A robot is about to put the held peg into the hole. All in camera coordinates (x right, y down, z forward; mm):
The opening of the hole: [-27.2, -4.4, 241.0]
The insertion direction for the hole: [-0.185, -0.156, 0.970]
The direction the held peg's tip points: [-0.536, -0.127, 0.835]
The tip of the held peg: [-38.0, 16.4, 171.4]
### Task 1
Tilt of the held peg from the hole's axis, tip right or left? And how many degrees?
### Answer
Left, 22°
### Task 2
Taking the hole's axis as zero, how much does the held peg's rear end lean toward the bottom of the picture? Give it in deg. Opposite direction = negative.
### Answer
0
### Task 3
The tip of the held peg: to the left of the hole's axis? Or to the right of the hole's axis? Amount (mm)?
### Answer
Left, 23.9 mm
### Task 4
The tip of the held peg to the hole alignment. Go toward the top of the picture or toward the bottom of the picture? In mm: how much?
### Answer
Up, 9.6 mm
